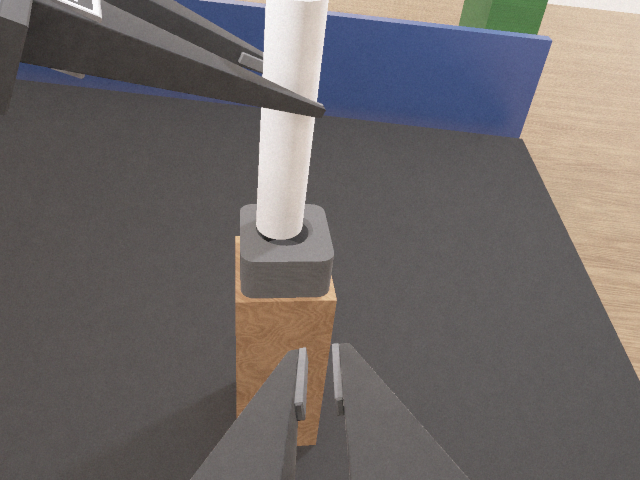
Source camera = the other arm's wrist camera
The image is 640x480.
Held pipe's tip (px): x=279, y=224
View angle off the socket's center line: 54°
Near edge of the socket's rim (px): x=283, y=243

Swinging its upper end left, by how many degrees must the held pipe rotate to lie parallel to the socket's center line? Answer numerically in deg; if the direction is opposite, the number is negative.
1
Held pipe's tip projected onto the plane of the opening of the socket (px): x=279, y=226
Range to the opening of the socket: 26.4 cm
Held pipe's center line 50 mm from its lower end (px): x=286, y=134
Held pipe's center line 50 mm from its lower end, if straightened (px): x=284, y=131
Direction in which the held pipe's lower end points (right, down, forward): [-0.11, 0.75, 0.65]

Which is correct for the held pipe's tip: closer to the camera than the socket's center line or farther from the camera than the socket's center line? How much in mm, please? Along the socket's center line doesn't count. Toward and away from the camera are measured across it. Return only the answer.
Farther, 1.2 mm
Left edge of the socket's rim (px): x=260, y=226
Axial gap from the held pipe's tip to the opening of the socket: 1.2 mm
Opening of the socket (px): x=284, y=228

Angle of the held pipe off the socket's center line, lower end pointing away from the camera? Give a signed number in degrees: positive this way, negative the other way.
4

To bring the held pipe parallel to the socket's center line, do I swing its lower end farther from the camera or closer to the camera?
Closer
